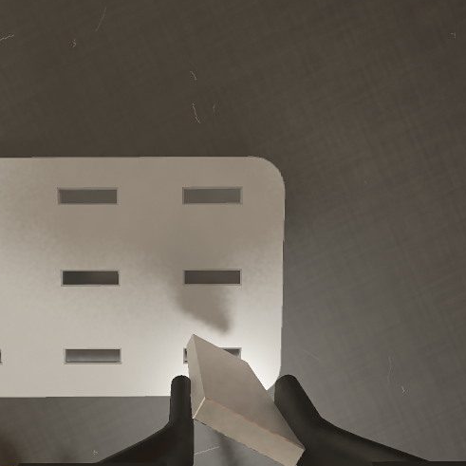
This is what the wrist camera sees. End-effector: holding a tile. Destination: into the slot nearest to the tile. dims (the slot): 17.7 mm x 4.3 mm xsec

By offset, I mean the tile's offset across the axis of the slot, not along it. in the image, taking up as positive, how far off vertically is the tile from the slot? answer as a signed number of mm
+4.8 mm
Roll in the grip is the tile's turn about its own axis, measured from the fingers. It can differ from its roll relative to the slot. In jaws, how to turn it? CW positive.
-28°
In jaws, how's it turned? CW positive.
+28°
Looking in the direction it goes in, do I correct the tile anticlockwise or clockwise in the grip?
anticlockwise
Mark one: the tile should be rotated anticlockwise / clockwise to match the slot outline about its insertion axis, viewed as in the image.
anticlockwise
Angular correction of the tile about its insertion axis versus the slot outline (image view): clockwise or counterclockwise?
counterclockwise
